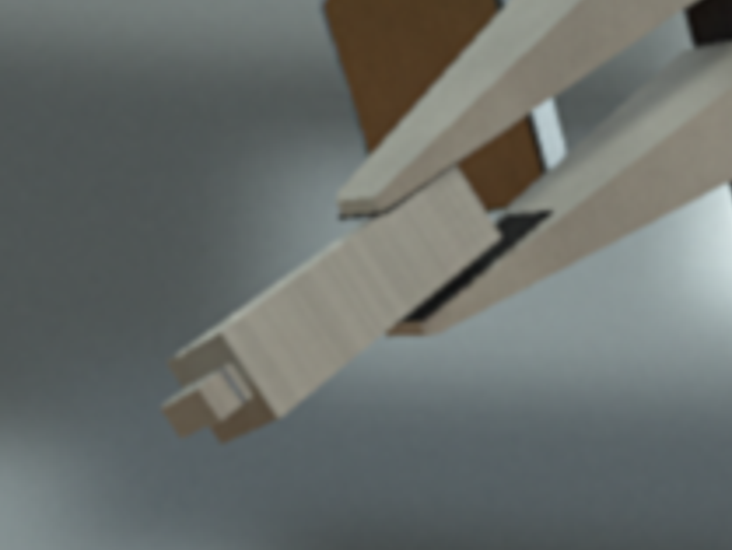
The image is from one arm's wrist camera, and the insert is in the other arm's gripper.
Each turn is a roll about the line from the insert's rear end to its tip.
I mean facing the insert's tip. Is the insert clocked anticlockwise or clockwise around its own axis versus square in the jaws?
Anticlockwise
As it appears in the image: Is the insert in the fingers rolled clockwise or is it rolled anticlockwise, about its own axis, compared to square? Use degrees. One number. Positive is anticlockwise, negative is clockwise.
+18
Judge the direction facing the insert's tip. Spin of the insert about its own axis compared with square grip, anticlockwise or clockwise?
Anticlockwise
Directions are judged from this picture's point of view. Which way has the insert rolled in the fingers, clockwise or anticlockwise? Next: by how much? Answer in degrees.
18° anticlockwise
